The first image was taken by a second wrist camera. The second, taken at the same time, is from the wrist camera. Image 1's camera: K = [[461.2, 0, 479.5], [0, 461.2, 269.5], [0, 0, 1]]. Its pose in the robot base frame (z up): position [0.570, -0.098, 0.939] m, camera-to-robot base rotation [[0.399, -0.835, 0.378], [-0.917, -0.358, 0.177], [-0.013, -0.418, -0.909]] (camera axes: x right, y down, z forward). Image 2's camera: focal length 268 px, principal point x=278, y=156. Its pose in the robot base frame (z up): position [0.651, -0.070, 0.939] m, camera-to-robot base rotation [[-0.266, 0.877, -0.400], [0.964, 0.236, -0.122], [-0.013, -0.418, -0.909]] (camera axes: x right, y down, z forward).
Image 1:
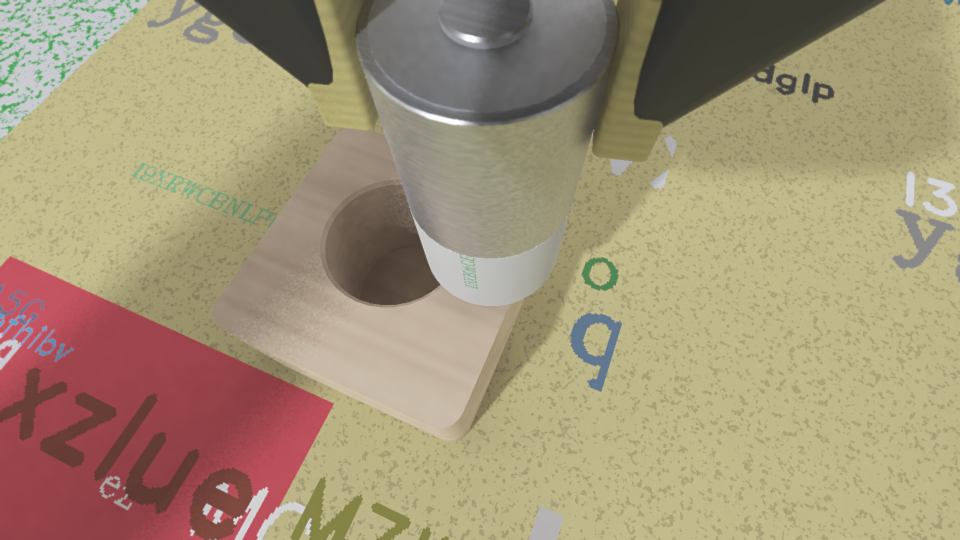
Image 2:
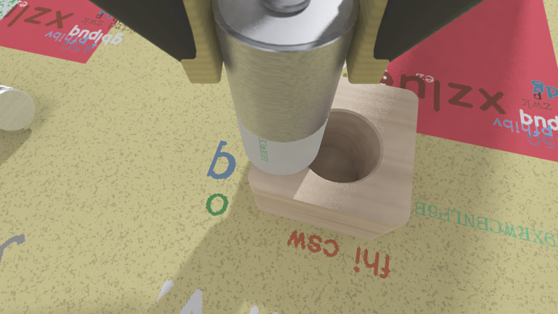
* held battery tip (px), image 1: x=491, y=244
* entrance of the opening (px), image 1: x=392, y=239
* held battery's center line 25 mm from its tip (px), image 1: x=489, y=169
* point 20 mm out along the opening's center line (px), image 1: x=370, y=182
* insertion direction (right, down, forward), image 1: [0.01, 0.42, 0.91]
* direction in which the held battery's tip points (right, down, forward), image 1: [0.03, 0.39, 0.92]
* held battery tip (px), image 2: x=281, y=140
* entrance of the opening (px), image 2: x=340, y=143
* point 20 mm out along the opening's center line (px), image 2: x=354, y=111
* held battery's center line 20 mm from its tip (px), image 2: x=282, y=104
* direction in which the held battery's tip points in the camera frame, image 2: [-0.01, 0.44, 0.90]
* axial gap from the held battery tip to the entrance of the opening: 2.9 mm
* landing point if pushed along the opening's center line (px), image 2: x=281, y=144
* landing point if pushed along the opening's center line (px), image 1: x=491, y=251
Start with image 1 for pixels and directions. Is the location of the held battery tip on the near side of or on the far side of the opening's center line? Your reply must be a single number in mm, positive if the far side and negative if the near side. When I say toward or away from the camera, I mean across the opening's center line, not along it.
-6.8
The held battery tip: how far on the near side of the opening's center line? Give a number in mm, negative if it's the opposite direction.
+6.8
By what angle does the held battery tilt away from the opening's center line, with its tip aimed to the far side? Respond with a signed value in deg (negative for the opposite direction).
+1
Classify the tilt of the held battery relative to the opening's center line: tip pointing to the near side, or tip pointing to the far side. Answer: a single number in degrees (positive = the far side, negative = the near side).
+1
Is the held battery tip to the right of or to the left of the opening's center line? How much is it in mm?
right, 19.4 mm
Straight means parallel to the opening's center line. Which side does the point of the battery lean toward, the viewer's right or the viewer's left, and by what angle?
The viewer's right, 2°
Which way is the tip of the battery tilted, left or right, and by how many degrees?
Right, 2 degrees
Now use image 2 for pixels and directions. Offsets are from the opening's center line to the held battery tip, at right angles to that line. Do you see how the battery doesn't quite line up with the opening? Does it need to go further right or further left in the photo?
It needs to go further right.
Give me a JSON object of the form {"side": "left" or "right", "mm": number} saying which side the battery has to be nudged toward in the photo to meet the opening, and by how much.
{"side": "right", "mm": 20.0}
